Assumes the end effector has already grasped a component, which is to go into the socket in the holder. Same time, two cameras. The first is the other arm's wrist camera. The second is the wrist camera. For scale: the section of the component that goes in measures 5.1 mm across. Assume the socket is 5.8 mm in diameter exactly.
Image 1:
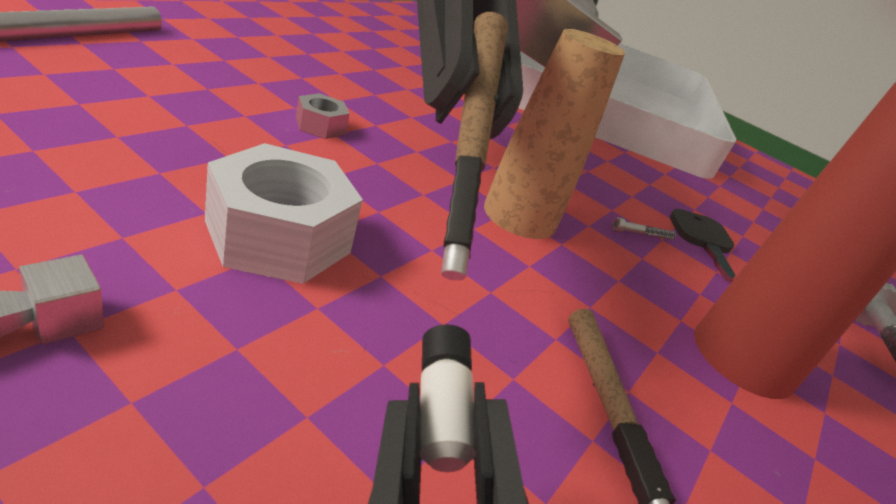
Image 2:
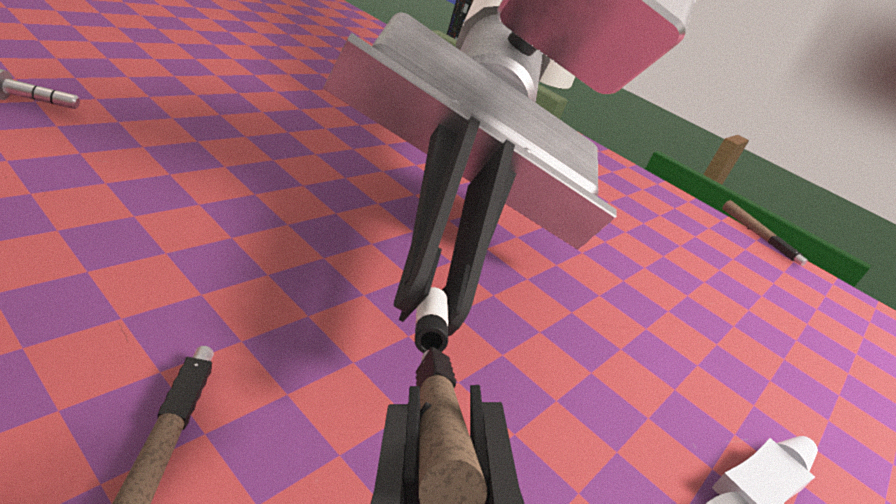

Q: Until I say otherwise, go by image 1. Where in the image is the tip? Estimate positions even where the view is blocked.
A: (453, 275)

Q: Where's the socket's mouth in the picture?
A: (446, 337)

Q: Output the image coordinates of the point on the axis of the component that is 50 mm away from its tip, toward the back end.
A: (482, 80)

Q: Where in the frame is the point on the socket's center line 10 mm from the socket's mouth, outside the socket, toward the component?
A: (446, 296)

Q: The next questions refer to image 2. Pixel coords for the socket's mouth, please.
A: (431, 341)

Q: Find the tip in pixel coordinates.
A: (431, 359)

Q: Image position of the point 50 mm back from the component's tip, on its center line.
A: (444, 438)

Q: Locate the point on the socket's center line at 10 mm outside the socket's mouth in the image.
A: (431, 363)

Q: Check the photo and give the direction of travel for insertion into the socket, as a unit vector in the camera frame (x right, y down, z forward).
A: [-0.02, -0.40, 0.92]

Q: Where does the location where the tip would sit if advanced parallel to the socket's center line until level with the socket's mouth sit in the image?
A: (432, 331)

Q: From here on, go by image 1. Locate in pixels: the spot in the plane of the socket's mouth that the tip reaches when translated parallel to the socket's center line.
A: (454, 328)

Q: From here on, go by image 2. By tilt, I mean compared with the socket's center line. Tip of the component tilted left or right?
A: Left

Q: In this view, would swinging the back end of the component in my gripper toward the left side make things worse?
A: No

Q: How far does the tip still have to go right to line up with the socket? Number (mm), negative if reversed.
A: -0.2

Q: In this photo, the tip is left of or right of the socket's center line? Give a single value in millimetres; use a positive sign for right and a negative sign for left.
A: 0.2

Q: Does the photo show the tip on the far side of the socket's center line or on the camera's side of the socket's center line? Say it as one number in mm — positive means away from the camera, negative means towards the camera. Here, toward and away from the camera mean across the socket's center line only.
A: -3.1

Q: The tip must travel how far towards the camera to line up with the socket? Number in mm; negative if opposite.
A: -3.1

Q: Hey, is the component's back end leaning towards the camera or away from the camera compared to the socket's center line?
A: Towards

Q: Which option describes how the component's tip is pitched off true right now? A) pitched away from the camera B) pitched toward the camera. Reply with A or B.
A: A

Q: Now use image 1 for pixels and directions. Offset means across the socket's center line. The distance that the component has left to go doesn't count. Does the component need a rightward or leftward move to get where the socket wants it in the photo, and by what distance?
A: Leftward, 1.5 mm

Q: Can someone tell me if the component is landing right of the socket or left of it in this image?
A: It's landing right of it.
